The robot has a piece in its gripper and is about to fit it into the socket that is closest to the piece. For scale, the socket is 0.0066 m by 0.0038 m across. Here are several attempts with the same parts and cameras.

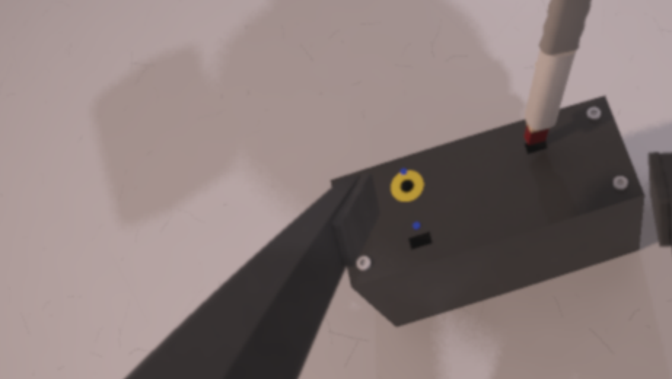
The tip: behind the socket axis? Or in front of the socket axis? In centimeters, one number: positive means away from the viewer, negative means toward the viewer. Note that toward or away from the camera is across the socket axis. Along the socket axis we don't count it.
0.0
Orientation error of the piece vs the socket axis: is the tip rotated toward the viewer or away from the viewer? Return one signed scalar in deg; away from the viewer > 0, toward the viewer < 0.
-9
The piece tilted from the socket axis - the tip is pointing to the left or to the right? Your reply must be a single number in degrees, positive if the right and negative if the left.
-16
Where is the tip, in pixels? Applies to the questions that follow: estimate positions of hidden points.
[534, 139]
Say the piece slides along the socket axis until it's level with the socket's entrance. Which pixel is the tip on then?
[536, 145]

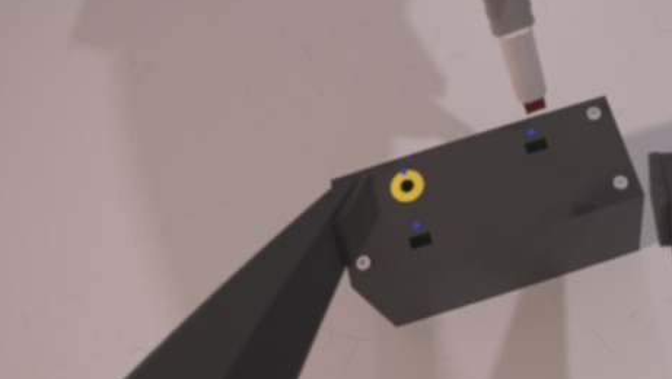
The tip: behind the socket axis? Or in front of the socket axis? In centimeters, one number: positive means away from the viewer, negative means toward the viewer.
0.2
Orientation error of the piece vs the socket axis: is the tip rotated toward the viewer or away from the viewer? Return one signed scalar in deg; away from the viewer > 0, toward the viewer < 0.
-1
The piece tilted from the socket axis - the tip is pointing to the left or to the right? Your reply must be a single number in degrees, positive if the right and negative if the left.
3
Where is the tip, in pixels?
[535, 107]
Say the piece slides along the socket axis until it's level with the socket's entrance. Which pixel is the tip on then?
[540, 138]

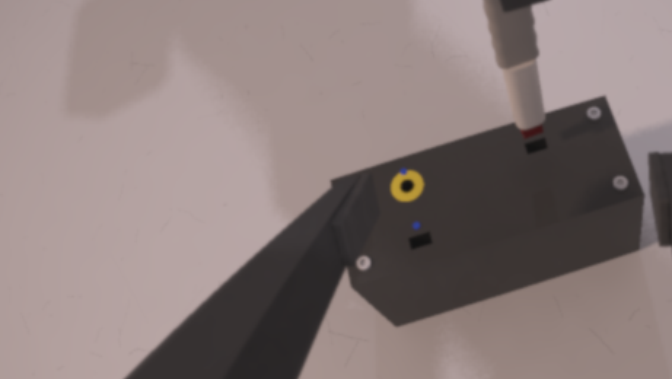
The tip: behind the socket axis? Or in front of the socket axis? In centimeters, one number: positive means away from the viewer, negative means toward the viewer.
-0.1
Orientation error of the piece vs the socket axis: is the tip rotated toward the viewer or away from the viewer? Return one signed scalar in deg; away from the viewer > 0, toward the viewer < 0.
0
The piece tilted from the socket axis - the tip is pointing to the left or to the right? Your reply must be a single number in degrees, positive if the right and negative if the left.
0
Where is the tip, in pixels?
[532, 131]
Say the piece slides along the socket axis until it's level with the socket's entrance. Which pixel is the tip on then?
[535, 149]

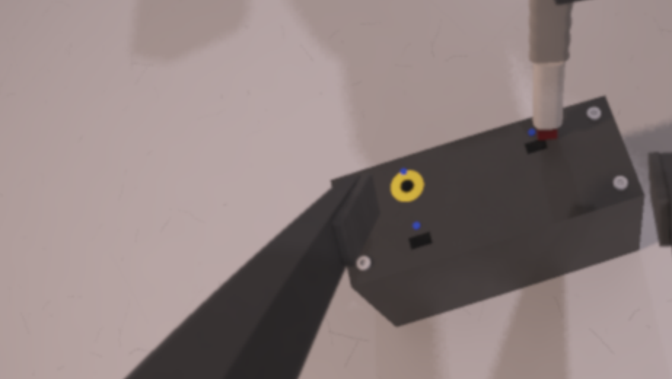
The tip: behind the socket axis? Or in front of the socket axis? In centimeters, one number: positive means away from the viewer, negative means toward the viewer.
0.3
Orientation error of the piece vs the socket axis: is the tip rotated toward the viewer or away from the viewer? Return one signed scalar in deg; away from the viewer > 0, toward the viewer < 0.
-4
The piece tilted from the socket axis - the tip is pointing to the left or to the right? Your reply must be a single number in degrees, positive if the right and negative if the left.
-6
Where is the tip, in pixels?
[547, 135]
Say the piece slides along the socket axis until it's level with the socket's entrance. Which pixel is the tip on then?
[547, 136]
